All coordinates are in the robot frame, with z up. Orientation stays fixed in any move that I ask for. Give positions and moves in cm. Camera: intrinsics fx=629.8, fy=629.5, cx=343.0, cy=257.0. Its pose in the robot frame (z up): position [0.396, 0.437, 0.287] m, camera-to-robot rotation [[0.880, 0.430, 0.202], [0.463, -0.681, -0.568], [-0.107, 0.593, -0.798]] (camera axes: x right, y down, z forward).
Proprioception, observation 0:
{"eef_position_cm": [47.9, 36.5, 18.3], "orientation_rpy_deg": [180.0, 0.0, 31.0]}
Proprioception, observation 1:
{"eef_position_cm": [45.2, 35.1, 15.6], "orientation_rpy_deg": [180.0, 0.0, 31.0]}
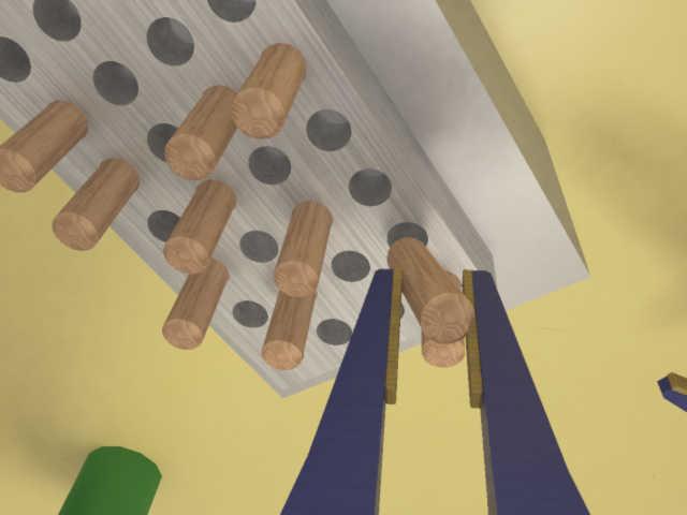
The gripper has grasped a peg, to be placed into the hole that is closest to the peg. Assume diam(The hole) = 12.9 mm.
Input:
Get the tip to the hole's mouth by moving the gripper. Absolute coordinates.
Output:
[45.2, 35.1, 14.7]

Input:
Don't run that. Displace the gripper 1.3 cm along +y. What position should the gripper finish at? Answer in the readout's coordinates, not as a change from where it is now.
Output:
[45.2, 36.4, 15.6]

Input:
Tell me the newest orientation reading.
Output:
[180.0, 0.0, 31.0]
